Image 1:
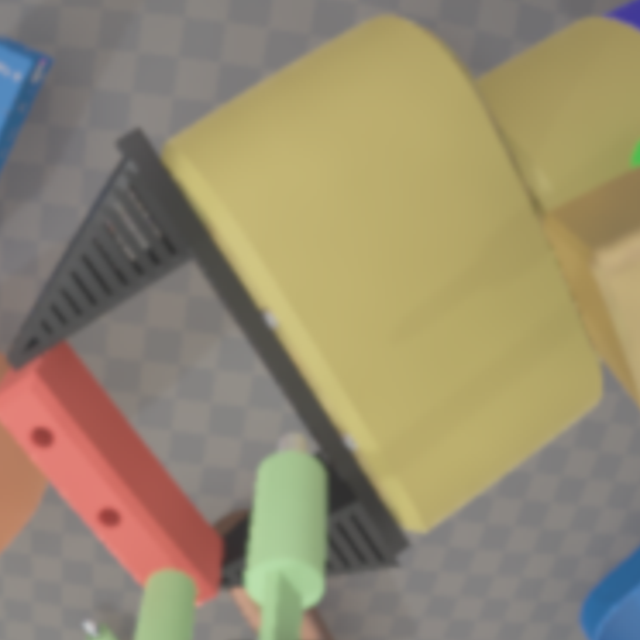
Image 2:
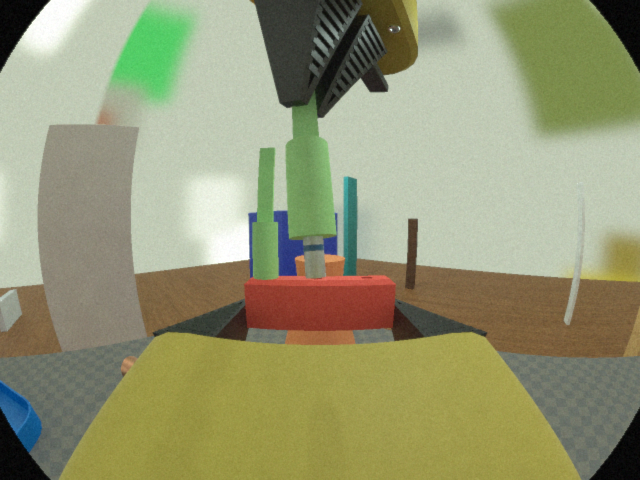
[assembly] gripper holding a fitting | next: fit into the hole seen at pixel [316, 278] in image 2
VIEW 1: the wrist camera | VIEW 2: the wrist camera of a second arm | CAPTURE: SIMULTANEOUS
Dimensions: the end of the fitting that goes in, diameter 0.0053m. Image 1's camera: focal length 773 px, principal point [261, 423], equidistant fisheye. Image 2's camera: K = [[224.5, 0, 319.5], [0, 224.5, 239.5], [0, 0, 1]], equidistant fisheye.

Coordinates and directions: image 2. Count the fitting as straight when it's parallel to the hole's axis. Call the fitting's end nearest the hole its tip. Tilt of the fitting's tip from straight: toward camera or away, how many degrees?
Toward, 6.7°

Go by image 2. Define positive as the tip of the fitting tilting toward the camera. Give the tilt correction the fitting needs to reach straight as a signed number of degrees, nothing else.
-6.7

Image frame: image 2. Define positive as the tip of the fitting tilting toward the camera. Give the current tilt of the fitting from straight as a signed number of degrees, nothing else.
6.7

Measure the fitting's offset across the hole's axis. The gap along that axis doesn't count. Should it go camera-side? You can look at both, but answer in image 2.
No.

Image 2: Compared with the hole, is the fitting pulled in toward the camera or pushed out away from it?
Pulled in

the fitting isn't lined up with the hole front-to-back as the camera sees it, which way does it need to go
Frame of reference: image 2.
back, away from the camera

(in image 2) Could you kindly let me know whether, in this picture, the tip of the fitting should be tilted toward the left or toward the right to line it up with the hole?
The tip should be tilted toward the left.
